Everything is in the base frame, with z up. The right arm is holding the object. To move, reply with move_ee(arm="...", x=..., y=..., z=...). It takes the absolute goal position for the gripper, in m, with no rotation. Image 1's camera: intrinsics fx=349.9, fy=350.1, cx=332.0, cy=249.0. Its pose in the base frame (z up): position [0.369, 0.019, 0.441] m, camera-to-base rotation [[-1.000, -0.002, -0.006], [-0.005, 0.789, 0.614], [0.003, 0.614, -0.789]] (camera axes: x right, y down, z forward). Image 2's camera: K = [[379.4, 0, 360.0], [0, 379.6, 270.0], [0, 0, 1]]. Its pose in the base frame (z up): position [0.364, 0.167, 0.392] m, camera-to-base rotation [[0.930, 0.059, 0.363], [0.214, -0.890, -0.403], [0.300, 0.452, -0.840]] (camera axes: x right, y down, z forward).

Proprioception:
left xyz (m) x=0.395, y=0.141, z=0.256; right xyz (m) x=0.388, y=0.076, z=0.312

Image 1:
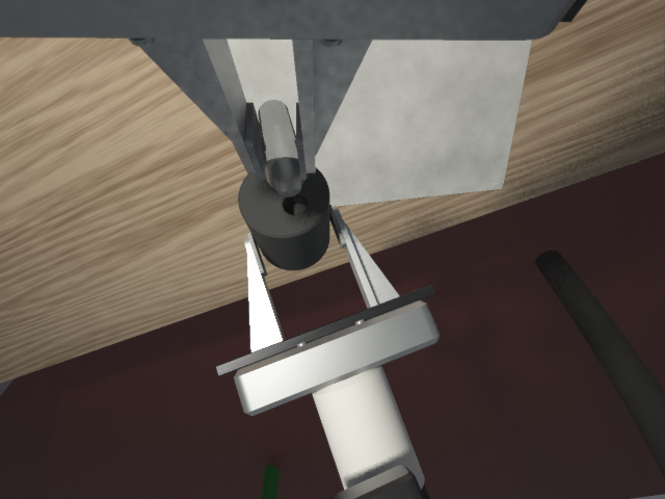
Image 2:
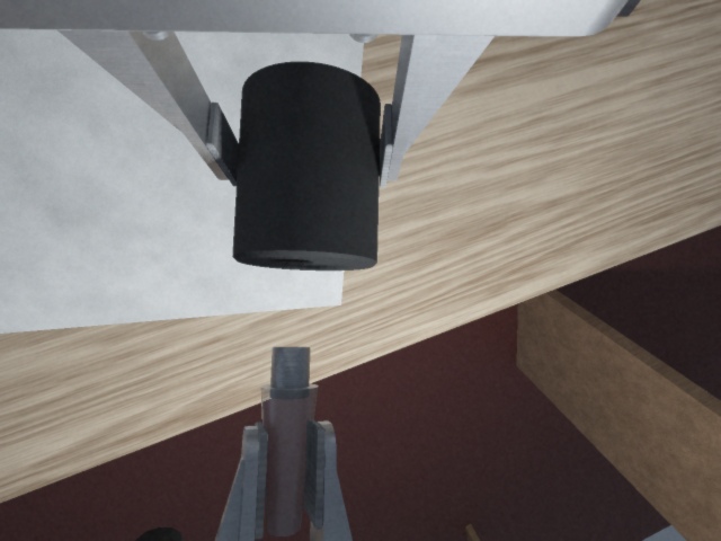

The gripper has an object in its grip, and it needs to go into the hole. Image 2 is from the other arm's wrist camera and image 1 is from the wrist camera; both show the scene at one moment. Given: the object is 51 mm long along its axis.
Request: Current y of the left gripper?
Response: 0.141 m
